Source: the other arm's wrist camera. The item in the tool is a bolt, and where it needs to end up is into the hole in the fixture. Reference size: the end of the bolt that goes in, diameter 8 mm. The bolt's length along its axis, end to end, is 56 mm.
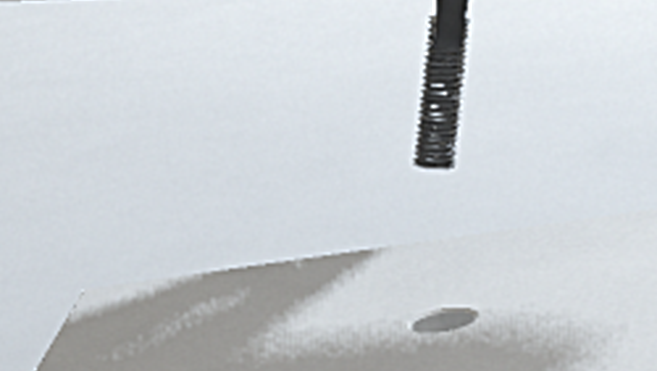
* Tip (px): [434, 166]
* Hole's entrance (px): [443, 319]
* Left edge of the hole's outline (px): [410, 324]
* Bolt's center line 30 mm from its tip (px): [451, 6]
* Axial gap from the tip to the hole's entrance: 2.6 mm
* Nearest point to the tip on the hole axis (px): [441, 302]
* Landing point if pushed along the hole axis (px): [435, 180]
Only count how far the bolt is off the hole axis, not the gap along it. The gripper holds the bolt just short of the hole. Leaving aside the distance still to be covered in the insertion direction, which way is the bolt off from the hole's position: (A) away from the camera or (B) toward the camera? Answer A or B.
A
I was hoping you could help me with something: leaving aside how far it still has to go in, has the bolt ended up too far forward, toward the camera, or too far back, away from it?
back
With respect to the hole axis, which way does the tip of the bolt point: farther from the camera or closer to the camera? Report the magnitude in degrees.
Closer, 3 degrees
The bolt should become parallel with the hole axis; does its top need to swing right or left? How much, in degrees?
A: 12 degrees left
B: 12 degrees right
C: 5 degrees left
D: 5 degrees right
A
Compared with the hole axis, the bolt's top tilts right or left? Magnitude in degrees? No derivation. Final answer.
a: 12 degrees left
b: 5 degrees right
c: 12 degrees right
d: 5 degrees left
c
